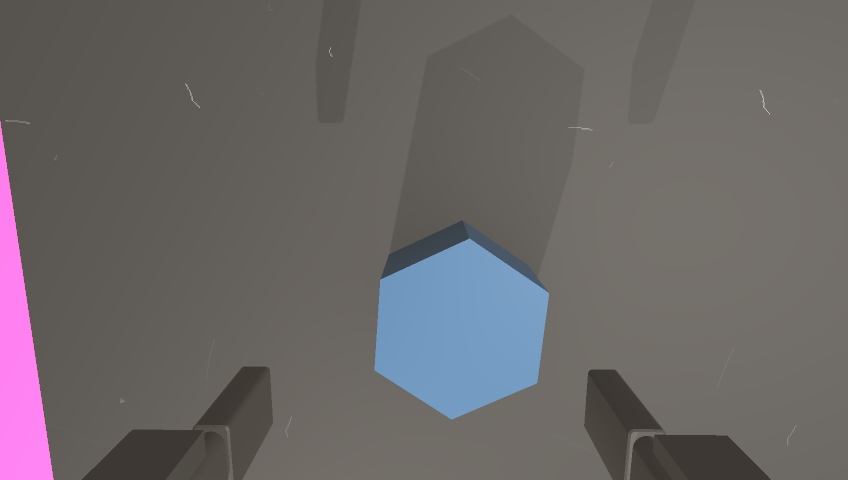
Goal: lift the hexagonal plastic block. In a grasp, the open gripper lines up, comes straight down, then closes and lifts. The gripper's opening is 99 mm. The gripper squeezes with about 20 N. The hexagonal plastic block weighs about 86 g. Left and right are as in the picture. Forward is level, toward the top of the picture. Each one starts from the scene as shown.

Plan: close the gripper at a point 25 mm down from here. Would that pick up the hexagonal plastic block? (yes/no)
yes

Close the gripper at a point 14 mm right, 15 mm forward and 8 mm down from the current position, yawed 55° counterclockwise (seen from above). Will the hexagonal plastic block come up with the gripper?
No

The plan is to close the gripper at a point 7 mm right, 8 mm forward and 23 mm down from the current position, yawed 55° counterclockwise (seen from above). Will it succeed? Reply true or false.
true

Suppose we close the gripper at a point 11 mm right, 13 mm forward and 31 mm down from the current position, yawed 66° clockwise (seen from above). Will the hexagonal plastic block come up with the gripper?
Yes

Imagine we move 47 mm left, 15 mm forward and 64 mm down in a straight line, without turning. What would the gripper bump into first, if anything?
The hexagonal plastic block

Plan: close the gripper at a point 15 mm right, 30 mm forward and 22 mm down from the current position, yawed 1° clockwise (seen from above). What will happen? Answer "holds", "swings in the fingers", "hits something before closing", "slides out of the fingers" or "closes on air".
holds

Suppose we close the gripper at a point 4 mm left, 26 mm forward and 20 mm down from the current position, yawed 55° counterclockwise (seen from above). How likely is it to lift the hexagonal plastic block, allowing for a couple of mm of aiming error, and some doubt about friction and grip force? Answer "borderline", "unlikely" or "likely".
likely

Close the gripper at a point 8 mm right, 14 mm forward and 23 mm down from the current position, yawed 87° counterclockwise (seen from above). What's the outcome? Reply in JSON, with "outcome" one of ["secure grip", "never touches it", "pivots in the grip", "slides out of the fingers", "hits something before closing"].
{"outcome": "secure grip"}

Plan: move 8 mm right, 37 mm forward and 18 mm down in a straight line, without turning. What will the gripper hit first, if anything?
Nothing
